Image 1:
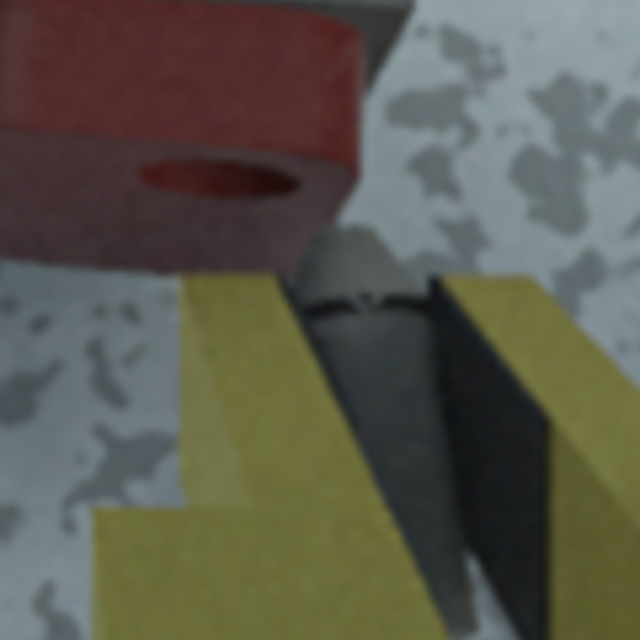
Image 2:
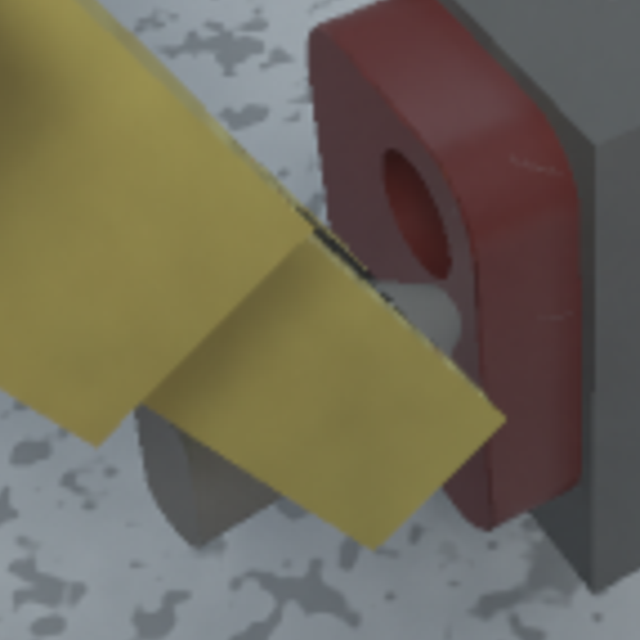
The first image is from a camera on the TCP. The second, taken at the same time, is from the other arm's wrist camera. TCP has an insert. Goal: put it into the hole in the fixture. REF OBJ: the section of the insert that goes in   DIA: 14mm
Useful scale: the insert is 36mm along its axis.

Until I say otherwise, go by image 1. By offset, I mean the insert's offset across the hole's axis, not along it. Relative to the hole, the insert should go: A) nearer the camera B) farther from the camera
A
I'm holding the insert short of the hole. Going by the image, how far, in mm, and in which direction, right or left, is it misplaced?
11.9 mm, right
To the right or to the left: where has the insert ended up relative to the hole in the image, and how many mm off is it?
To the right, 11.9 mm
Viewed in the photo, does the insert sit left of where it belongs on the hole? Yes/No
No
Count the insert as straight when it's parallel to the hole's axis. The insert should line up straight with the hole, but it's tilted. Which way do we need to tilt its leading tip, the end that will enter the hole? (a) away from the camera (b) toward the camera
b
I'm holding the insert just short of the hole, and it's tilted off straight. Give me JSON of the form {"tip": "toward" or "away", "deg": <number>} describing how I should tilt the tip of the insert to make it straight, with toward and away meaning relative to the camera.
{"tip": "toward", "deg": 3}
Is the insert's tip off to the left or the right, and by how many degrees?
The left, 10°
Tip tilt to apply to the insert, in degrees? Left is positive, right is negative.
-10°
